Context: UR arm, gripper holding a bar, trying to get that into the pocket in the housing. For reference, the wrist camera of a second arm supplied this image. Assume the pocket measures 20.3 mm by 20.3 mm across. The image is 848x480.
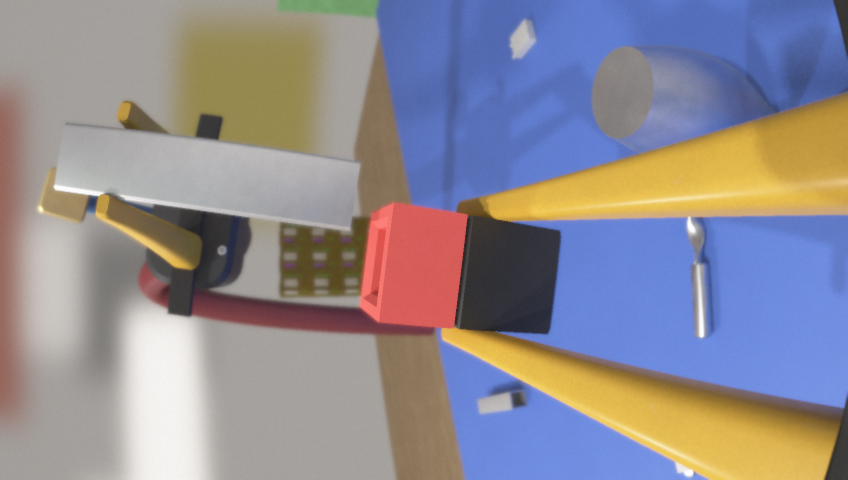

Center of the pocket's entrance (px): (373, 260)
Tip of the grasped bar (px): (351, 196)
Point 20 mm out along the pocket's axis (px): (305, 251)
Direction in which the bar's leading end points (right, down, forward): [0.95, 0.13, 0.28]
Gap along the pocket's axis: 8 mm
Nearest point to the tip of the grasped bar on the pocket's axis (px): (345, 257)
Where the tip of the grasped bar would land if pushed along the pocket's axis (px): (378, 201)
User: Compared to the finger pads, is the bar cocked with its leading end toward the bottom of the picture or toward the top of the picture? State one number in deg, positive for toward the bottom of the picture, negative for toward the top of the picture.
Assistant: 0
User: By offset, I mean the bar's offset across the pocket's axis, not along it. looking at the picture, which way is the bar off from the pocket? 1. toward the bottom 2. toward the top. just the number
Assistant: 2
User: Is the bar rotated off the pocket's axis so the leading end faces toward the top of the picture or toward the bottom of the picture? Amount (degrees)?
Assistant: 0°
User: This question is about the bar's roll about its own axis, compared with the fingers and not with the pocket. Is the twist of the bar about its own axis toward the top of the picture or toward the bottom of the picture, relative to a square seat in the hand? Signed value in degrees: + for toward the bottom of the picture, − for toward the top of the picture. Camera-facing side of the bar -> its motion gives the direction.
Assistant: 9
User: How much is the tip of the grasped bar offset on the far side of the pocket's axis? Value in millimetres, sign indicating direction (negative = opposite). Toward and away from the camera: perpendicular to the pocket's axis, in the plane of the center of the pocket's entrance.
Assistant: 7
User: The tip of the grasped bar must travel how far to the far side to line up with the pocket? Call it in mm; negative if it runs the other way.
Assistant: -7
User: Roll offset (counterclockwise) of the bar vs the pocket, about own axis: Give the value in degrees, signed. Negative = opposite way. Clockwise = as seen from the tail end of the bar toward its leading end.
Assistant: -6
